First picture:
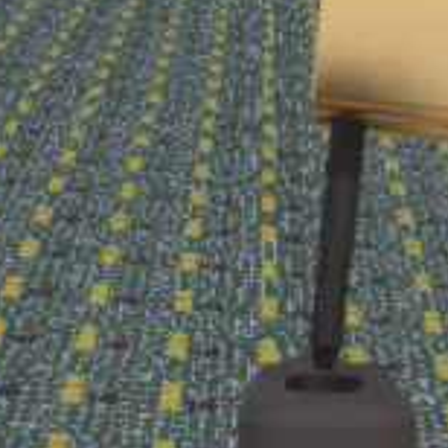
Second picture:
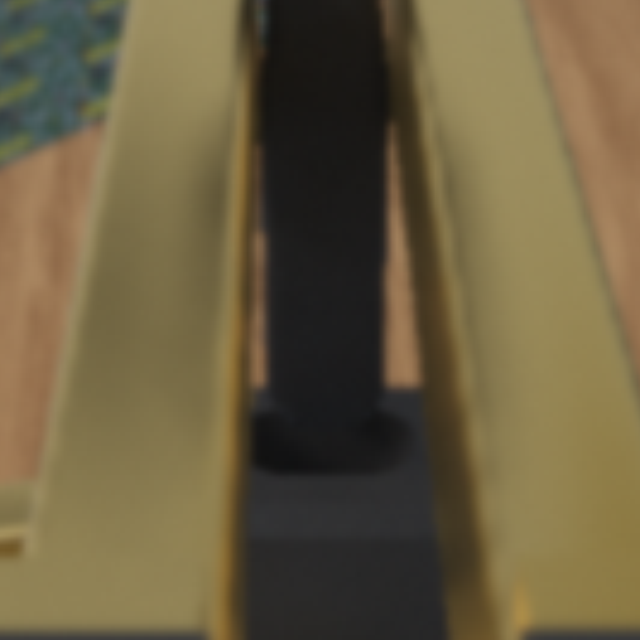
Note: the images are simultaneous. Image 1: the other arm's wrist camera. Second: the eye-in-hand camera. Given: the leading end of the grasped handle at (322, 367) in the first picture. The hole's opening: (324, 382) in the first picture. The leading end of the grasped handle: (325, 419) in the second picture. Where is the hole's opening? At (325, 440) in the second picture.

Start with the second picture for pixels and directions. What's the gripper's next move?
Swing the grasped handle's tail end 6 degrees away from the camera, pivoting on its leading end. Then slide it straight in.

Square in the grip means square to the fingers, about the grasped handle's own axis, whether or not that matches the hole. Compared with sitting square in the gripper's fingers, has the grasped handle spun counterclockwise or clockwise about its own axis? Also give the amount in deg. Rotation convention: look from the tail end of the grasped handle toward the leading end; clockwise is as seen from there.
0 degrees
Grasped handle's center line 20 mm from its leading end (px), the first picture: (336, 230)
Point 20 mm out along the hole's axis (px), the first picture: (325, 246)
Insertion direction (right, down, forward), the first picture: [0.00, 0.97, 0.23]
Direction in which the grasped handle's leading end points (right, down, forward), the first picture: [-0.10, 0.97, 0.23]
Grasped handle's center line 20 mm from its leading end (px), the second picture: (325, 259)
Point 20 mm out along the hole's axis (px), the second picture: (324, 270)
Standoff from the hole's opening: 2 mm
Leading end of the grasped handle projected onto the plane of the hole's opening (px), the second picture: (325, 438)
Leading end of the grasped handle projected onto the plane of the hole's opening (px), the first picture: (322, 382)

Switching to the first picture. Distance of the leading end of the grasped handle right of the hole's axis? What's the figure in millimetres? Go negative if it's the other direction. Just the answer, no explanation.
0
